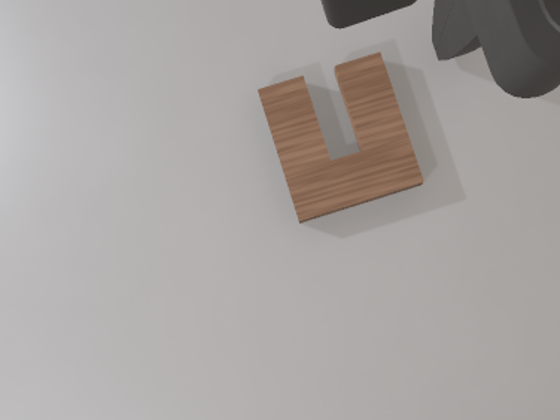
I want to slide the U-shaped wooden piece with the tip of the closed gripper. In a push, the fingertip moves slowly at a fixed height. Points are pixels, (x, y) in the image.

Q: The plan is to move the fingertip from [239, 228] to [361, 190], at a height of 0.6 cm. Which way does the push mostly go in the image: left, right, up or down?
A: right

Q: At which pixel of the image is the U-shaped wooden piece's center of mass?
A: [341, 142]

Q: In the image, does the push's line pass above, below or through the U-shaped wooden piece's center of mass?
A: Below it

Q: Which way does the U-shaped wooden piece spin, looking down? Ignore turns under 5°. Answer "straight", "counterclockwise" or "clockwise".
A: counterclockwise
